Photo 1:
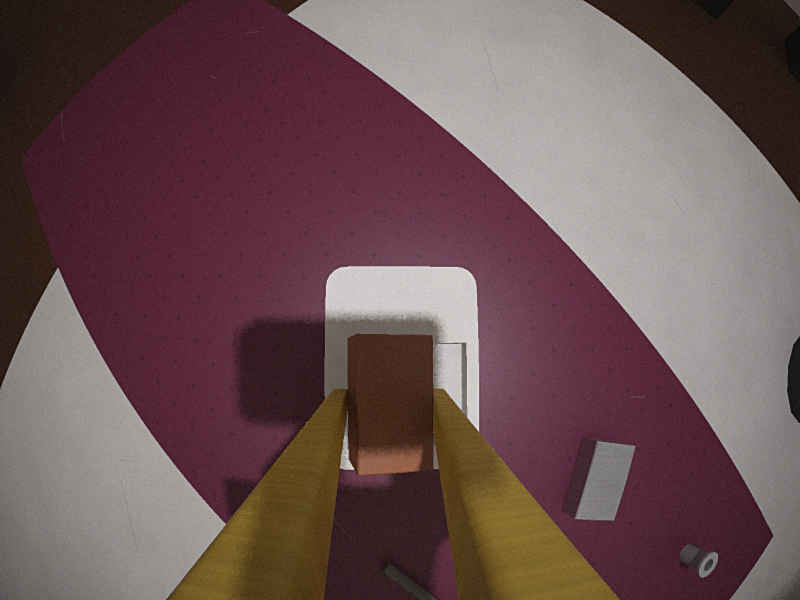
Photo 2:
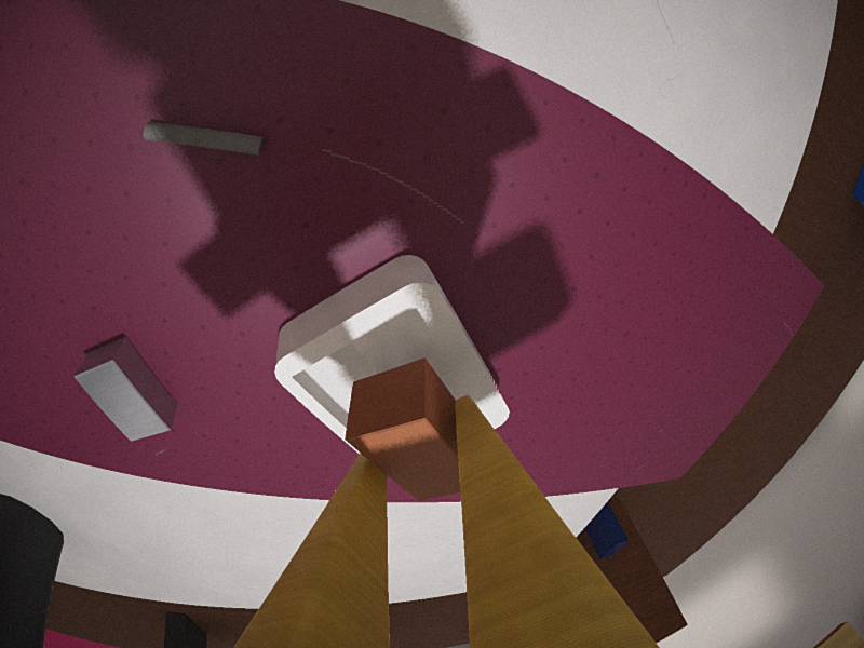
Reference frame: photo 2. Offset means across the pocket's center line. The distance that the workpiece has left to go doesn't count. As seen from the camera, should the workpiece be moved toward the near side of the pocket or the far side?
far
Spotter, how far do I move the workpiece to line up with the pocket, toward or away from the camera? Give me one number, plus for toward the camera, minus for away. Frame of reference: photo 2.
-7.6 mm
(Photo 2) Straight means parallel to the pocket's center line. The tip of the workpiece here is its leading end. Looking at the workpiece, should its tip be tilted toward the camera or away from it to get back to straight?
away
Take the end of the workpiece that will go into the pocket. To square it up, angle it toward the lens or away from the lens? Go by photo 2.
Away from the lens
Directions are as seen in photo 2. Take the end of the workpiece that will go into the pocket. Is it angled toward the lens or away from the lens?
Toward the lens
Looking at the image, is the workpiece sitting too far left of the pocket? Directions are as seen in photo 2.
No
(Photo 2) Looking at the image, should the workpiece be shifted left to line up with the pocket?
Yes
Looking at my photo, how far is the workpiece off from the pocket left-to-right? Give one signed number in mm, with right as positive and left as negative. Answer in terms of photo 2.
+21.7 mm
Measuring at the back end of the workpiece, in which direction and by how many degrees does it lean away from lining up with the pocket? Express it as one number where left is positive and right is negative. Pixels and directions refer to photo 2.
+13°
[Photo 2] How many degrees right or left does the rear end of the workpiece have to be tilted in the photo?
13° right.
